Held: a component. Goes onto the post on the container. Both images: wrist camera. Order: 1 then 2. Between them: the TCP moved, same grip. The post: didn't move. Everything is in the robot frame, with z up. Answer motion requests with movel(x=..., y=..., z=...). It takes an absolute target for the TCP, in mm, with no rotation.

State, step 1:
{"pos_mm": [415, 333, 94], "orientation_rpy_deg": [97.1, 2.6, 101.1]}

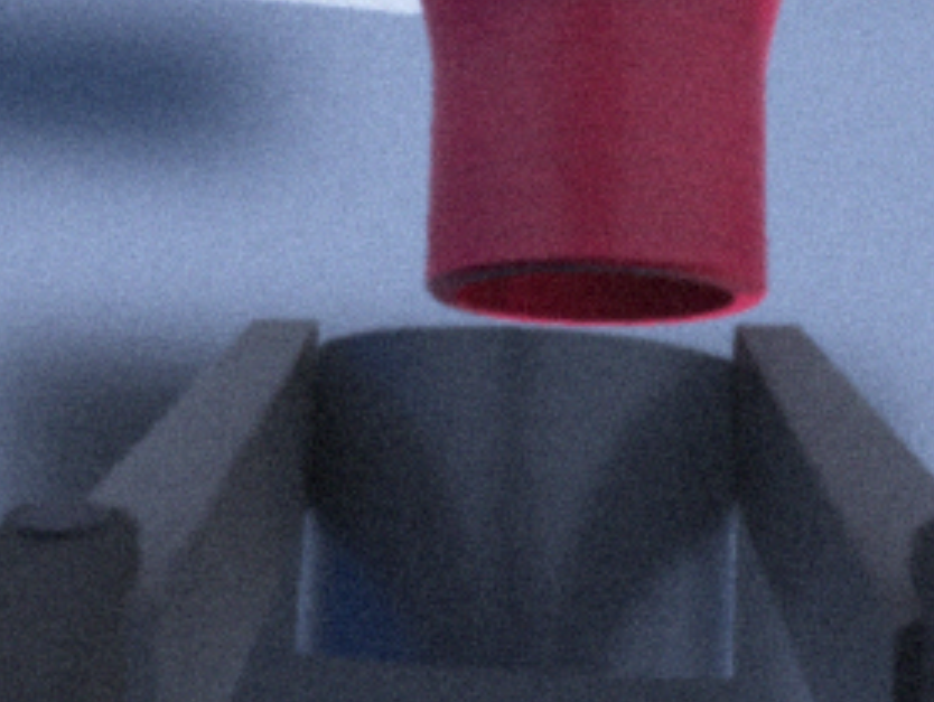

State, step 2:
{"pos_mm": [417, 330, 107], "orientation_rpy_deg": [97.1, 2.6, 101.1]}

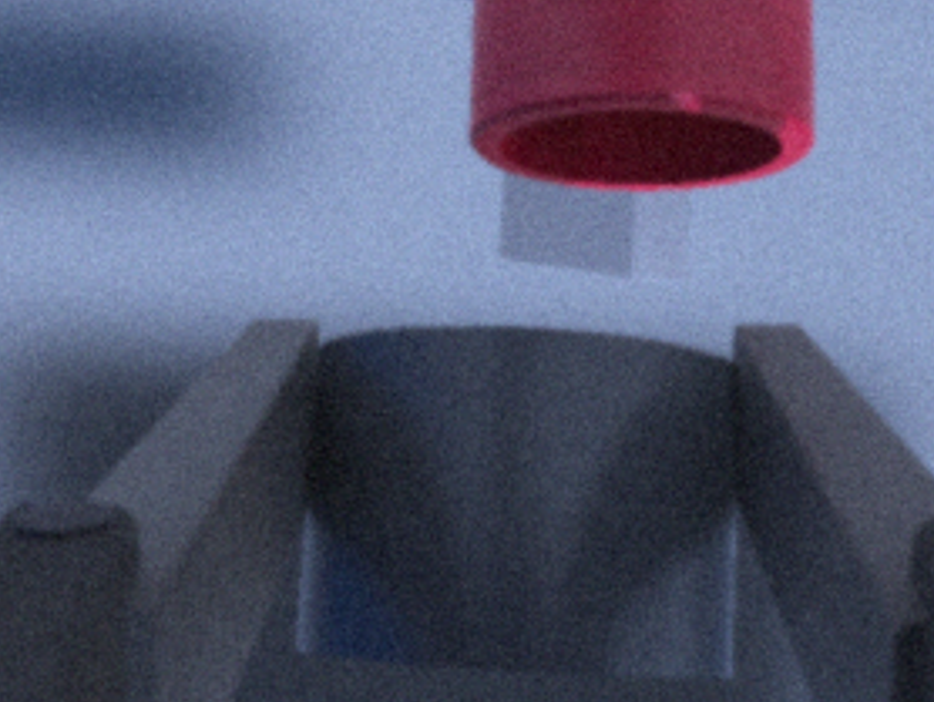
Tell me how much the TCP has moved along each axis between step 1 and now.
[2, -3, 13]
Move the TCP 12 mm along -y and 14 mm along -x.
movel(x=403, y=318, z=107)
